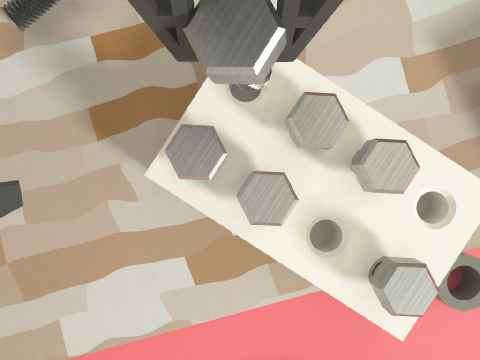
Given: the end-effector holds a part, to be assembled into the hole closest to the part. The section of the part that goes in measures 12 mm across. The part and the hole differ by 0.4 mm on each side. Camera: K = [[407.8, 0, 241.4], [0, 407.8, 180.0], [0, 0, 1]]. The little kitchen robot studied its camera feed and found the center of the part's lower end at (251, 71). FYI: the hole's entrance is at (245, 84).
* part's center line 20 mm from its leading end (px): (243, 51)
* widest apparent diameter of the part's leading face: 40 px
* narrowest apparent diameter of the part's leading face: 38 px
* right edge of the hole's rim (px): (262, 84)
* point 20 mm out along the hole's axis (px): (247, 71)
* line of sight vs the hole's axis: 12 deg
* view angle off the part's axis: 15 deg
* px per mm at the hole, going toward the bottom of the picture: 2.6
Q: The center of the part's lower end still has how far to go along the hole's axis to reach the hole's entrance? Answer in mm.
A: Unclear from nearly end-on: about 22 to 40 mm. A side view would settle it.
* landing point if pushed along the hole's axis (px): (248, 95)
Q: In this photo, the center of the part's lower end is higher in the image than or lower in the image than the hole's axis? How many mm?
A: 4.4 mm lower
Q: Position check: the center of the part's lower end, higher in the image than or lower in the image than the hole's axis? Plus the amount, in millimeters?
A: 4.4 mm lower
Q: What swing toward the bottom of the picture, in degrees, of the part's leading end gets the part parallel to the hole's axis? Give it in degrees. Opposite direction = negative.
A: 0
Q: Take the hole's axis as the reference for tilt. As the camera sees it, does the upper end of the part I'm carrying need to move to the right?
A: Yes
